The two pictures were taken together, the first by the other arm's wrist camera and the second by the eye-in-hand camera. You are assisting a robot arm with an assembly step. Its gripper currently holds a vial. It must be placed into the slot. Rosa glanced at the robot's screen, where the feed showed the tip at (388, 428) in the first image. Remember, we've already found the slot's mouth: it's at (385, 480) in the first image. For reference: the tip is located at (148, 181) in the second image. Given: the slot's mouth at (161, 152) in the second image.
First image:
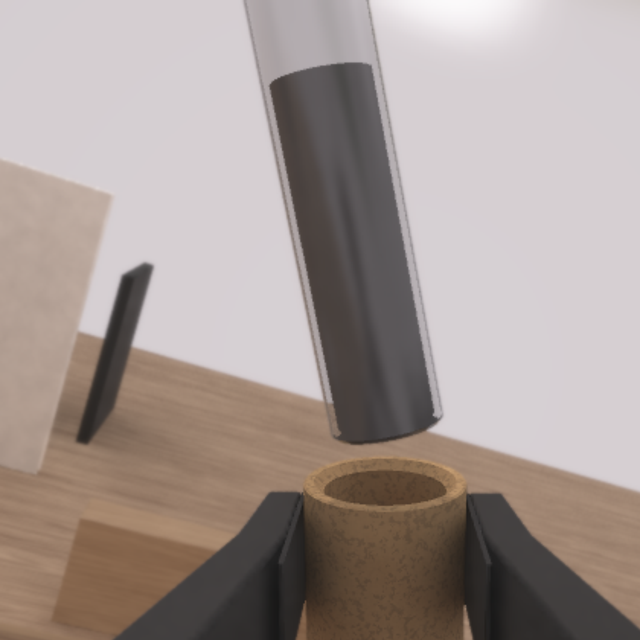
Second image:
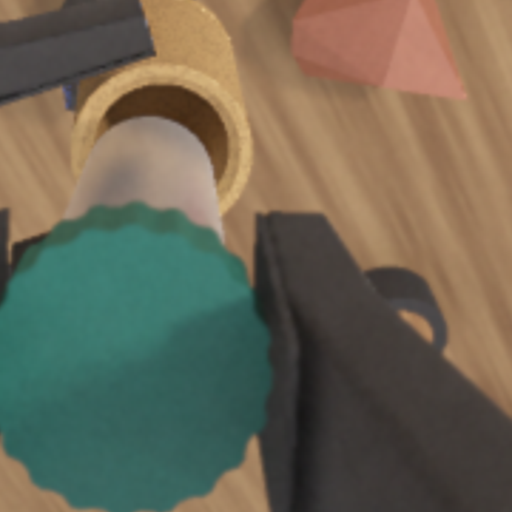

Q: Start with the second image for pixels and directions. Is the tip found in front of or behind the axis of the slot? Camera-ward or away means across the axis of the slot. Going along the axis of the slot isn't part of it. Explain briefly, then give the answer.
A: The second image: tip at (148, 181), slot at (161, 152)
The first image: tip at (388, 428), slot at (385, 480)
Let g be the gap along the axis, d the offset away from the second image's camera, and s the offset to the right in the second image
s ≈ -2.3 mm
In the second image it looks 4.6 mm out along the axis: 0.31 g + 0.95 d + 0.01 s = 4.6
In the first image it looks 9.5 mm out along the axis: 0.95 g - 0.09 d + 0.31 s = 9.5
Solving: g = 10.9 mm, d = 1.3 mm
Answer: behind

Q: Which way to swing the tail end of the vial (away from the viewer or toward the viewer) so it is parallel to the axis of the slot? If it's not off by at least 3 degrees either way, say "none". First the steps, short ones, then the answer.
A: If it were straight, the vial would be seen about 19° from end-on
It's seen about 9° from end-on
Its tail end leans 19 - 9 = 10° toward the viewer, so its tip points away from the viewer
Answer: away

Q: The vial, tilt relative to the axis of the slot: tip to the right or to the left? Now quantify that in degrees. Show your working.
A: Tip at (148, 181)
50 mm back along its center line: (142, 236)
If it were straight, that would be at (149, 305)
The difference has a component of 5.9 px to the left
At about 7.44 px/mm, that's 5.9 / 7.44 = 0.8 mm
Its tail end leans asin(0.8 / 50) = 1° that way, so its tip points to the right
Answer: 1 degree right

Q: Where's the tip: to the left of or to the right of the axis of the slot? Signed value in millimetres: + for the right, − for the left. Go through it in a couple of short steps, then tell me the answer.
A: Tip at (148, 181), slot at (161, 152)
Gap along the axis ≈ 10.9 mm
Pushed straight in, it lands at (148, 159)
Its miss has a component of 13.2 px to the left
Scale that way ≈ 5.8 px/mm
Offset = 13.2 / 5.8 = 2.3 mm
Answer: -2.3
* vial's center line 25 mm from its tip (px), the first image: (363, 297)
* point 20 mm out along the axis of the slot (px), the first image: (385, 378)
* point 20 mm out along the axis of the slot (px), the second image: (162, 192)
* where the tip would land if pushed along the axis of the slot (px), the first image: (387, 484)

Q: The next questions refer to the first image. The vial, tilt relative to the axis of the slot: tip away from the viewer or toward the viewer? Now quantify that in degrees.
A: 2 degrees toward

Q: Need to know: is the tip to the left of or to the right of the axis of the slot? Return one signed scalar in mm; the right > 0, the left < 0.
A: 0.5

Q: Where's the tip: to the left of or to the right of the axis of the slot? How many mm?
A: 0.5 mm right
